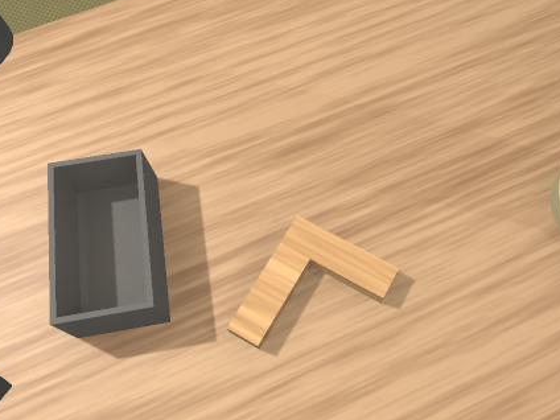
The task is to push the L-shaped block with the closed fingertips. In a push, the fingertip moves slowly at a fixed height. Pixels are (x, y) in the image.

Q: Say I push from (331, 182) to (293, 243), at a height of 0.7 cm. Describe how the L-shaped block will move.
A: It slides, and turns counterclockwise by about 15° (seen from above).
